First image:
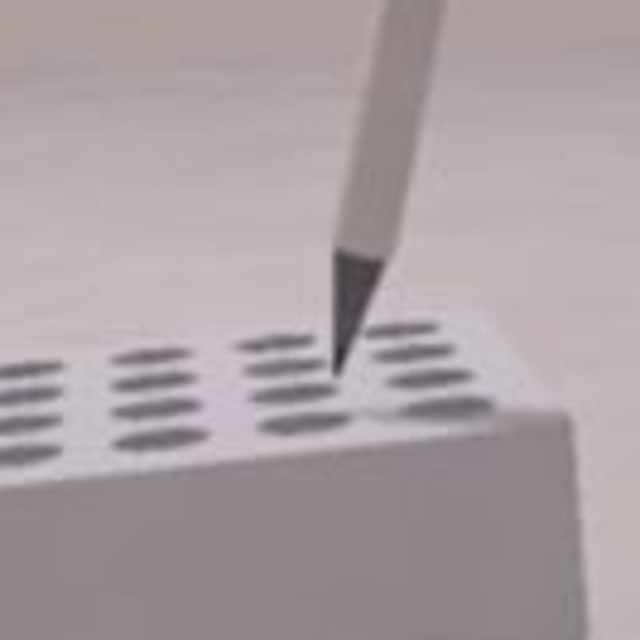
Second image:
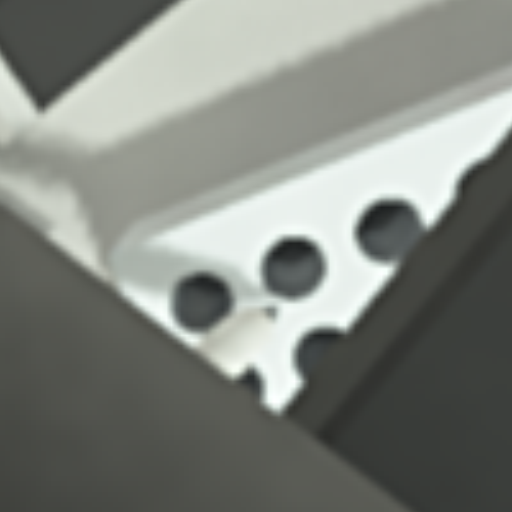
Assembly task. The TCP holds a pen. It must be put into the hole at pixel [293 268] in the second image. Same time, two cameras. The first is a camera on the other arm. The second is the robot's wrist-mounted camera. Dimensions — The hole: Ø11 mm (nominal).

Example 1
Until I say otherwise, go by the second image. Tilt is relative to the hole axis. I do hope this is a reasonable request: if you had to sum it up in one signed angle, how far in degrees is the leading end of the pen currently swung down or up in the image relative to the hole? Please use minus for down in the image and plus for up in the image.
+6°
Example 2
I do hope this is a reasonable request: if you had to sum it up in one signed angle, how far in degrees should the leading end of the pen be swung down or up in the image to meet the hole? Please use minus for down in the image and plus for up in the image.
-6°
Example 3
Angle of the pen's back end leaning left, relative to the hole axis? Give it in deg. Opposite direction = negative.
16
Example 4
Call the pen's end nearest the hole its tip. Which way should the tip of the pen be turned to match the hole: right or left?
Left
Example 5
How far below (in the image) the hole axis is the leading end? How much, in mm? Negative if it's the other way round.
5.8
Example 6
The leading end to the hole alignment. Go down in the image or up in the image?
Up
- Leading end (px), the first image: (336, 377)
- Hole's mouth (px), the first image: (305, 423)
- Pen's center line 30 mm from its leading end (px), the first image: (390, 106)
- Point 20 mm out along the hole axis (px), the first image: (284, 239)
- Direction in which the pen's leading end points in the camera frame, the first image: [-0.23, 0.92, 0.32]
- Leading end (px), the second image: (277, 306)
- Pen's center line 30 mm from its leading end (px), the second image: (218, 357)
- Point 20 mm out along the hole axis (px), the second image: (295, 287)
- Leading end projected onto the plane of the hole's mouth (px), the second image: (277, 302)
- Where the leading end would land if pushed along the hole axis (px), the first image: (339, 410)
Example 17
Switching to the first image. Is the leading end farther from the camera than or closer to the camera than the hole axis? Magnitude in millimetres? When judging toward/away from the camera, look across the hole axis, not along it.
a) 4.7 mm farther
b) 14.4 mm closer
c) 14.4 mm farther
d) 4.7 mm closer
a
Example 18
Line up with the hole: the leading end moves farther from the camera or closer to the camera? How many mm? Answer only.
Closer, 4.7 mm
